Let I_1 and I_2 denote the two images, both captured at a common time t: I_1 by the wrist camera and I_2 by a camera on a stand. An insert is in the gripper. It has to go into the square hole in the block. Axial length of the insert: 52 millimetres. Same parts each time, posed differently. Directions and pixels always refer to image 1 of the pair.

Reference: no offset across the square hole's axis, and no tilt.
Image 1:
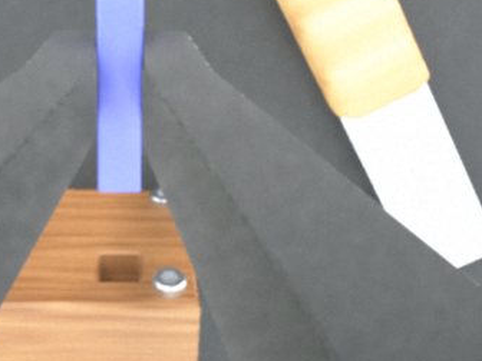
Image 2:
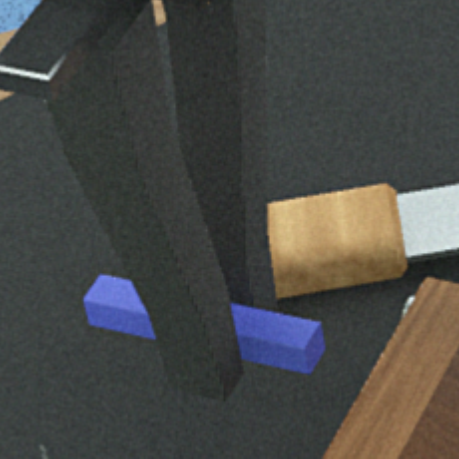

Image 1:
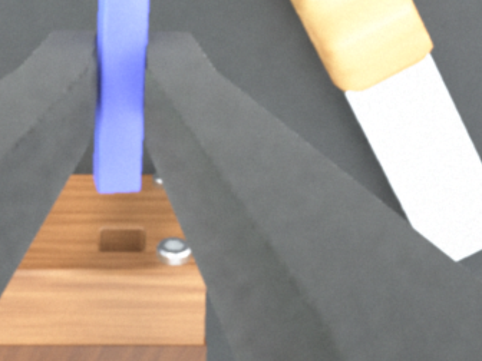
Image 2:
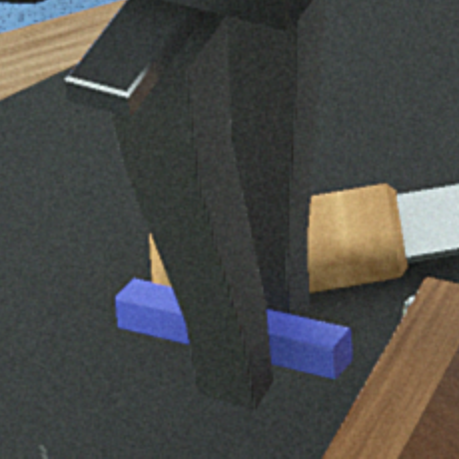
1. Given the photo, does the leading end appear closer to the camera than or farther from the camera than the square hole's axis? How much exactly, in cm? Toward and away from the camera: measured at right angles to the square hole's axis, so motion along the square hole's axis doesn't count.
0.14 cm closer
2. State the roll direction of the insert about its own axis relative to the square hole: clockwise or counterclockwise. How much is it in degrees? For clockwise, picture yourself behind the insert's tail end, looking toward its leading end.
11 degrees counterclockwise
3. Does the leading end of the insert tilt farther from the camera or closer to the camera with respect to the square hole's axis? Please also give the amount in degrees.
1 degree closer
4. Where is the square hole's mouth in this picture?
[121, 238]
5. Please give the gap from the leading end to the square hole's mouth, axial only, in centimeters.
1.27
